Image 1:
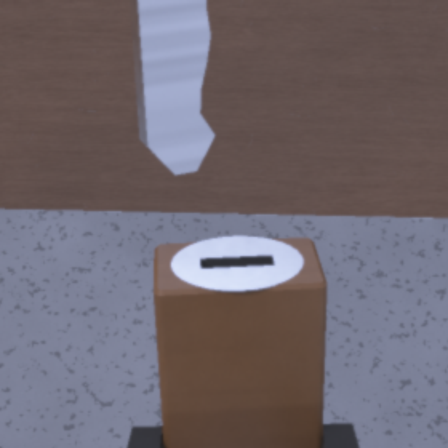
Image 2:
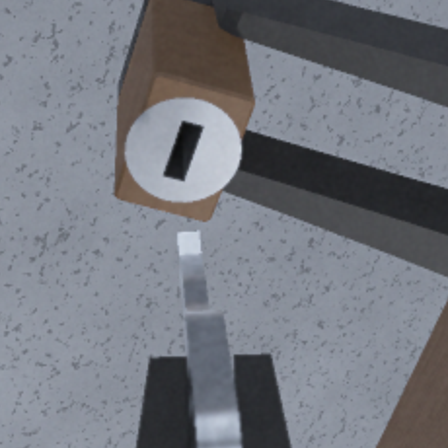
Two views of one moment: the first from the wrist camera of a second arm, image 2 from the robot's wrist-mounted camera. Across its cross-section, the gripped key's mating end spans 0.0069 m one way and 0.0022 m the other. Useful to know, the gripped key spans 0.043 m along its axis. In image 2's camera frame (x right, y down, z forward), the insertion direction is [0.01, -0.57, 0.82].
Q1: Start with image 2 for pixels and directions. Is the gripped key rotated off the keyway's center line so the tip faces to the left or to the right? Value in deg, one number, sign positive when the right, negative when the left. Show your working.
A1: Tip at (187,240)
30 mm back along its center line: (209,425)
If it were straight, that would be at (198,422)
The difference has a component of 11.2 px to the right
At about 11.63 px/mm, that's 11.2 / 11.63 = 1.0 mm
Its rear end leans asin(1.0 / 30) = 2° that way, so its tip points to the left
Answer: -2
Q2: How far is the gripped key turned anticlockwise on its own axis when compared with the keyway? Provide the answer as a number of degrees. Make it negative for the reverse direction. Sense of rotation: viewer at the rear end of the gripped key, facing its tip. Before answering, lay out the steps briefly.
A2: Across its tip, its midline runs from (177,240) to (198,239)
Matched to the keyway, that would run from (177,237) to (197,242)
So it's rolled about 20° anticlockwise
Answer: 20
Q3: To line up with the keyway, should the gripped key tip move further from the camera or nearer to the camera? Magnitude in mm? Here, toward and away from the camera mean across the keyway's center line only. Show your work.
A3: Image 2: tip at (187,240), keyway at (183,151)
Image 1: tip at (181,169), keyway at (237,262)
Let g be the gap along the axis, d the offset away from image 2's camera, and s the offset to the right in image 2
s ≈ -0.1 mm
In image 2 it looks 9.4 mm out along the axis: 0.46 g + 0.89 d = 9.4
In image 1 it looks 8.5 mm out along the axis: 0.91 g - 0.17 d - 0.37 s = 8.5
Solving: g = 10.3 mm, d = 5.2 mm
Answer: Nearer, 5.2 mm
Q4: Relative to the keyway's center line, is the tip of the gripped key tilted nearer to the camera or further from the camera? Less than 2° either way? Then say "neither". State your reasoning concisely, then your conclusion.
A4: Tip at (187,240)
30 mm back along its center line: (209,425)
If it were straight, that would be at (198,422)
The difference has a component of 3.7 px further from the camera
At about 8.91 px/mm, that's 3.7 / 8.91 = 0.4 mm
Its rear end leans asin(0.4 / 30) = 1° that way, so its tip points nearer to the camera
Answer: neither
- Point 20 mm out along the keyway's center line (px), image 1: (232,51)
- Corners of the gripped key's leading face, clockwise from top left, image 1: (166,166), (187,163), (196,171), (175,175)
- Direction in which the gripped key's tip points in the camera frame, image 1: [0.04, 0.84, 0.54]
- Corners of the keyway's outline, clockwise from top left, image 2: (182,119), (204,126), (184,181), (162,175)
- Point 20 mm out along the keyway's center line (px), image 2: (188,246)
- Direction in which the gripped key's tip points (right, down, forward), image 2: [-0.02, -0.58, 0.81]
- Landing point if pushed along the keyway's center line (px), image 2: (184,192)
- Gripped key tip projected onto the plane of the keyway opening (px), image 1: (186,272)
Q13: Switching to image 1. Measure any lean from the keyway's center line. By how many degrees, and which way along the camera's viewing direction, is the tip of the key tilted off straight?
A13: 2° away from the camera
